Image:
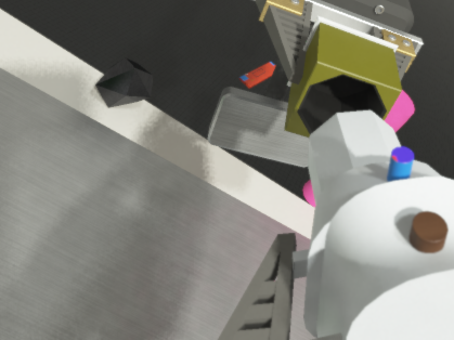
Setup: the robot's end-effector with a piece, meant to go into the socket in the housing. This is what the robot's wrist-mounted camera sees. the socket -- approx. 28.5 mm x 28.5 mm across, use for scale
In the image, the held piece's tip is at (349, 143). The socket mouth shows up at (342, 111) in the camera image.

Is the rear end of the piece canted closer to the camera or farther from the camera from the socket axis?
farther
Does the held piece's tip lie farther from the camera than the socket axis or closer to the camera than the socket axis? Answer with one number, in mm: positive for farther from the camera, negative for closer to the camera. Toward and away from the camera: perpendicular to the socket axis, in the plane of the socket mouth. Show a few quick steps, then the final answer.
Tip at (349, 143), socket at (342, 111)
Gap along the axis ≈ 29.0 mm
Pushed straight in, it lands at (347, 86)
Its miss has a component of 24.9 px closer to the camera
Scale that way ≈ 2.24 px/mm
Offset = 24.9 / 2.24 = 11.1 mm
Answer: -11.1
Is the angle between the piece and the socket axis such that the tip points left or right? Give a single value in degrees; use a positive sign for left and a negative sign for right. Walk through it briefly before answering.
Tip at (349, 143)
50 mm back along its center line: (402, 308)
If it were straight, that would be at (355, 312)
The difference has a component of 47.7 px right
At about 4.8 px/mm, that's 47.7 / 4.8 = 9.9 mm
Its rear end leans asin(9.9 / 50) = 11° that way, so its tip points left
Answer: +11
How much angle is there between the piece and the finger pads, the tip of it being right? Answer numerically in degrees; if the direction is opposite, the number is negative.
-11
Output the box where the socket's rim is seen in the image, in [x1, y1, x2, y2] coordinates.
[301, 78, 382, 142]
